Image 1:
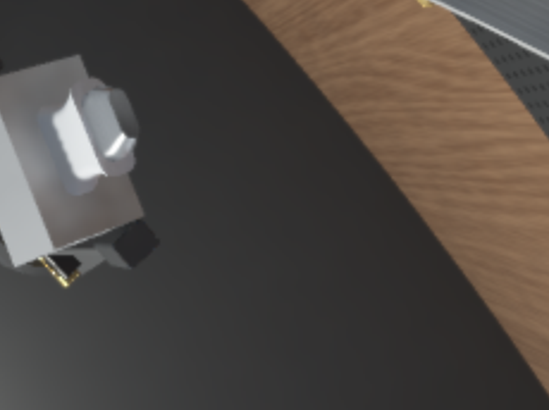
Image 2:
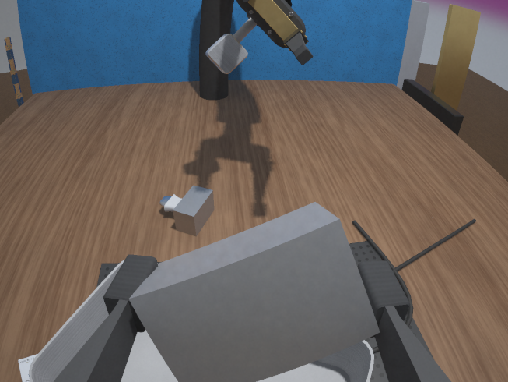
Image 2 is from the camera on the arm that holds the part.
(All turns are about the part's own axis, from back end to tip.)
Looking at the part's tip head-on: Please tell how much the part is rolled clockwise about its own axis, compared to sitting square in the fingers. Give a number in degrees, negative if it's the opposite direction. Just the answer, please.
24

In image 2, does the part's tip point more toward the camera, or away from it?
away

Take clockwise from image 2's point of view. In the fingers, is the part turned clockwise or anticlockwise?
anticlockwise
